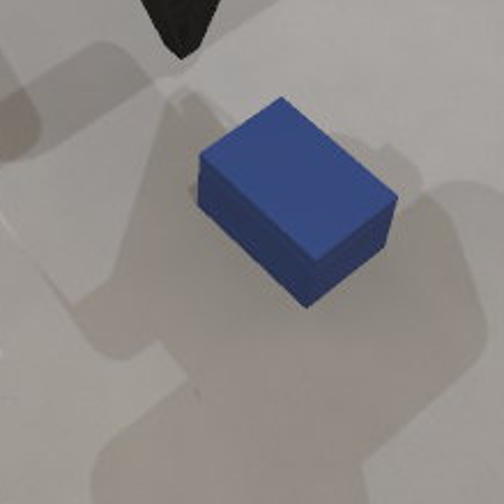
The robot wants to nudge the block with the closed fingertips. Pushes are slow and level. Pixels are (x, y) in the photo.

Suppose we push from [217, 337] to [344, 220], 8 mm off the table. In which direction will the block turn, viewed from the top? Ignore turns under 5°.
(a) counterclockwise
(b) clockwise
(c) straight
a
